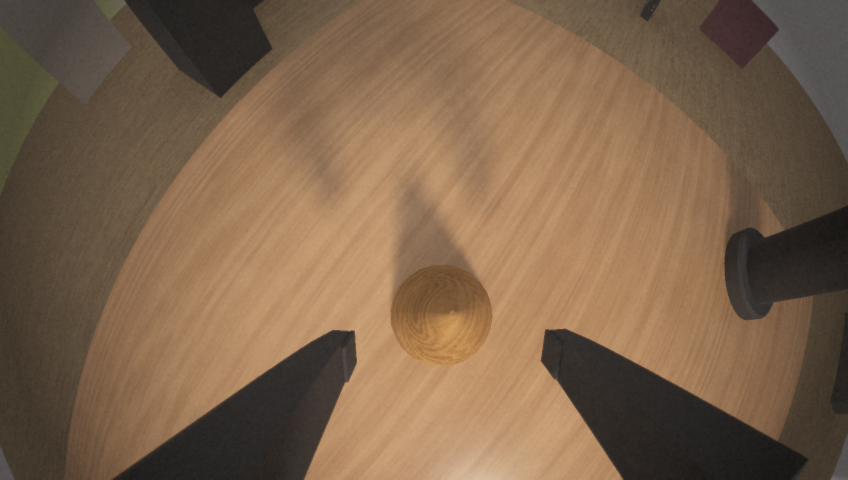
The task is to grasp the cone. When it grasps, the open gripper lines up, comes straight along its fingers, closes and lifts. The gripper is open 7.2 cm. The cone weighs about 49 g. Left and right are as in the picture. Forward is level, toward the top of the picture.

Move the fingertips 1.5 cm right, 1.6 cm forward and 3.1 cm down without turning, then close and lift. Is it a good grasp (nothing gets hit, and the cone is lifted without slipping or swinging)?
Yes.

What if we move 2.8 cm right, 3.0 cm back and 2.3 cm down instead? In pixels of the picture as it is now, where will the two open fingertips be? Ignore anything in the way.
(430, 406) and (577, 394)

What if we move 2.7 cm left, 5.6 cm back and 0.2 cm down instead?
(299, 465) and (472, 477)

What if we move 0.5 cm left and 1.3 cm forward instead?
(345, 311) and (531, 312)

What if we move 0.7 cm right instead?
(374, 347) and (558, 343)

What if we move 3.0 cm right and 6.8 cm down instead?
(430, 337) and (546, 333)

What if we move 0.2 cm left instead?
(350, 346) and (537, 345)

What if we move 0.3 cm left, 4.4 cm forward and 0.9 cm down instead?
(356, 239) and (523, 241)

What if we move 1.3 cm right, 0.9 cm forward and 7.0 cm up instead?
(342, 332) and (705, 310)
